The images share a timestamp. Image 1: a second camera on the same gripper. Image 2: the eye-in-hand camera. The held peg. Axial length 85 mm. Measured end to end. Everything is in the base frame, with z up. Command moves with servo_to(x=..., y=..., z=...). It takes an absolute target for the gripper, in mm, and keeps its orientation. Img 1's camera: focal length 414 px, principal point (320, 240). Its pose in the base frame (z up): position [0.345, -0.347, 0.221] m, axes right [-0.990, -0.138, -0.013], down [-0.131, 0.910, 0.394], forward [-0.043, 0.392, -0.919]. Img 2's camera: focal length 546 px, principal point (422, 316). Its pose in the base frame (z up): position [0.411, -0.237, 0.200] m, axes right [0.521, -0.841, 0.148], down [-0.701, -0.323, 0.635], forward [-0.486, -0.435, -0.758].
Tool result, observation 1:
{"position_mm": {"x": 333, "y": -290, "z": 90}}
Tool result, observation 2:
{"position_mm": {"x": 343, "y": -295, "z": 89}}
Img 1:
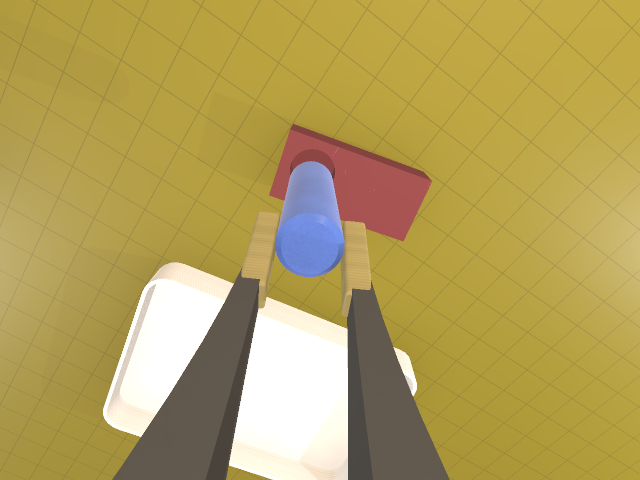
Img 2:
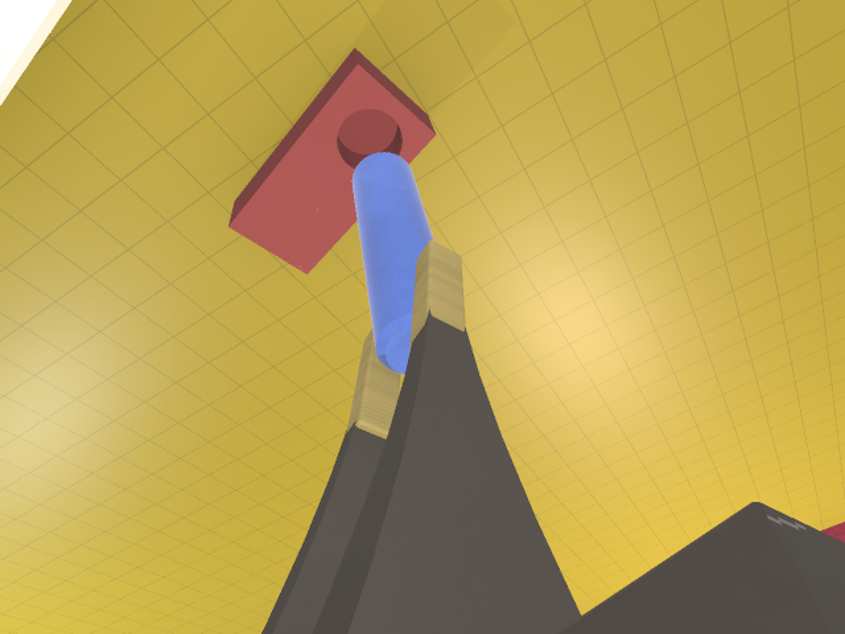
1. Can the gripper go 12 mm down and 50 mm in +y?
servo_to(x=343, y=-245, z=77)

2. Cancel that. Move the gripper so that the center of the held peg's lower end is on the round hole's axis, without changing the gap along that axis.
servo_to(x=343, y=-293, z=89)

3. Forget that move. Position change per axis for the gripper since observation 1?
{"x": 10, "y": -5, "z": -1}

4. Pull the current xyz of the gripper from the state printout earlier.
{"x": 343, "y": -295, "z": 89}
